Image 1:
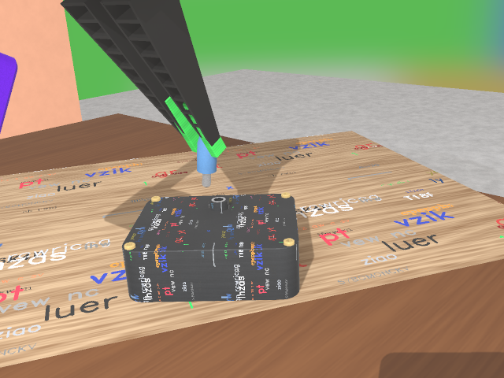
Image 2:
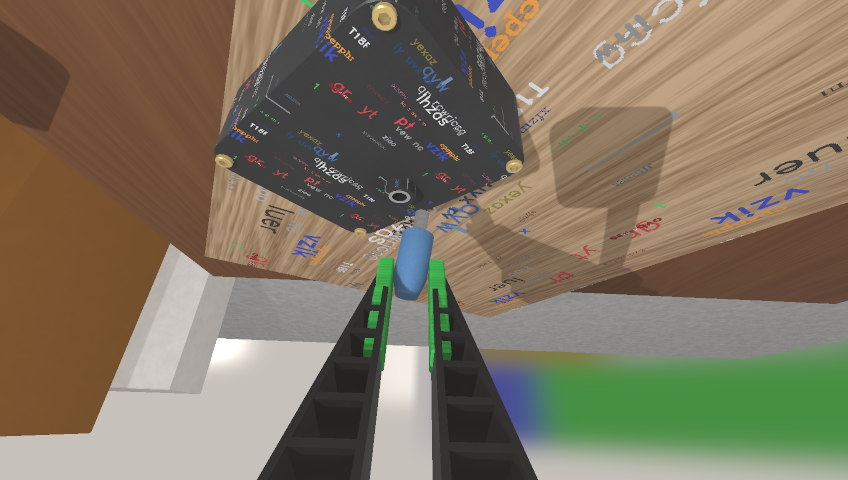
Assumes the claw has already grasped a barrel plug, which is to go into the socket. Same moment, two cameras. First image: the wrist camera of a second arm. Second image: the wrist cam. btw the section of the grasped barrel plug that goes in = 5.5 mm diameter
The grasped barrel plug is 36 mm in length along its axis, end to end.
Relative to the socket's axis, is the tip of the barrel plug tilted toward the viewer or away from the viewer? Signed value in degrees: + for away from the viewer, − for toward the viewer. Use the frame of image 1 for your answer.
+5.8

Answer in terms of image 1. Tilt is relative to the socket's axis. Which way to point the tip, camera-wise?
Toward the camera.

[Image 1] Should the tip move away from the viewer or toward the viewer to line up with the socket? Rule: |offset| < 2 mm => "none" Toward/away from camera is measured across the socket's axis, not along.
Toward

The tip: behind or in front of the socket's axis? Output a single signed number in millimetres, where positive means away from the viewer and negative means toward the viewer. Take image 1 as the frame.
+7

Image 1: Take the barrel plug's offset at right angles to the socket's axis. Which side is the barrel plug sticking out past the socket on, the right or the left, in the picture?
left

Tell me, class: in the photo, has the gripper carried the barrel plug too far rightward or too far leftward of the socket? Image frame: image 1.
It has carried it too far leftward.

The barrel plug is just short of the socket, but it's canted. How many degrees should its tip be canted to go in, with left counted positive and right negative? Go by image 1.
-5.1°
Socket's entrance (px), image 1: (218, 199)
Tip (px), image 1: (206, 185)
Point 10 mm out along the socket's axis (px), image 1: (217, 184)
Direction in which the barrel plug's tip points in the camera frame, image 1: [-0.05, 0.90, 0.44]
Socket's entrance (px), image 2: (399, 197)
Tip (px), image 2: (422, 211)
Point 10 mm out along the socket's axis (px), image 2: (397, 217)
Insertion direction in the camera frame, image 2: [0.03, -0.88, 0.47]
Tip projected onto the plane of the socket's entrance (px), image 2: (423, 197)
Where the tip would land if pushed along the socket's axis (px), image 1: (207, 196)
